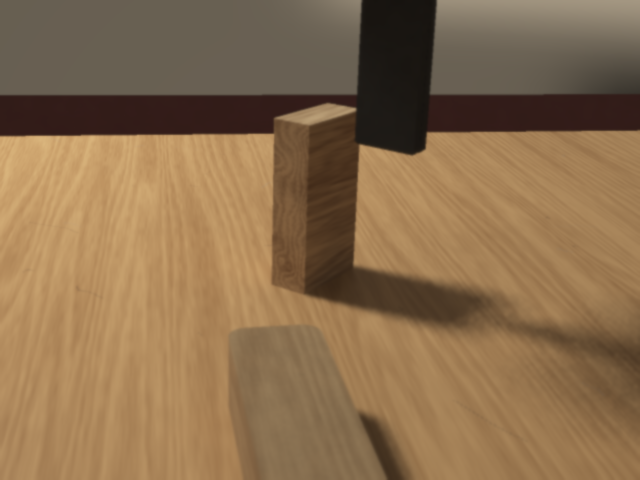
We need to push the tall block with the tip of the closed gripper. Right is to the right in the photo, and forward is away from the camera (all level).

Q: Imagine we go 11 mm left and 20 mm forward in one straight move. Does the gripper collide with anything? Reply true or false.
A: true
